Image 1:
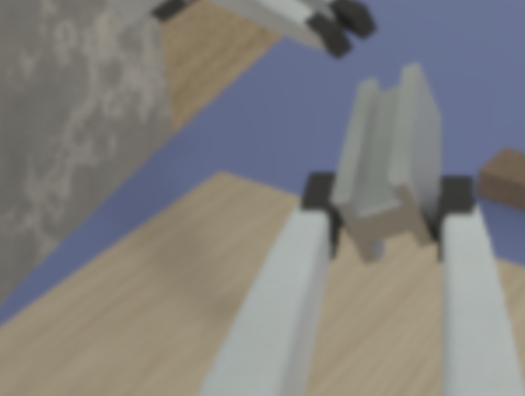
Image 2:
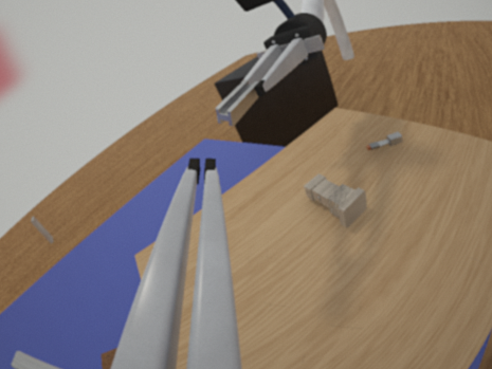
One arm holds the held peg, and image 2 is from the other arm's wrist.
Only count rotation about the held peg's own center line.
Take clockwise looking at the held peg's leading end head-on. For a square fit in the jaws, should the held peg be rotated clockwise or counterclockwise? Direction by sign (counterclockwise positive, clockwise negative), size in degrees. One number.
21.5
